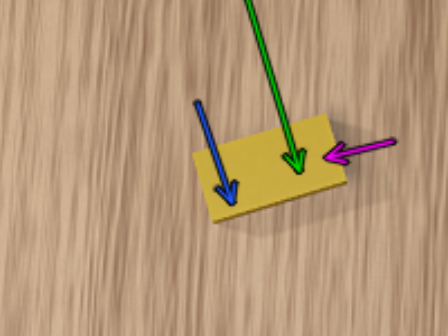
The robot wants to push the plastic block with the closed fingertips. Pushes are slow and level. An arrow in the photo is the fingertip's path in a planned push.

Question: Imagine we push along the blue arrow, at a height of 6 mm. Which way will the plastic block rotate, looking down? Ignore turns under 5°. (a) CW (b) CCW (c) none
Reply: b
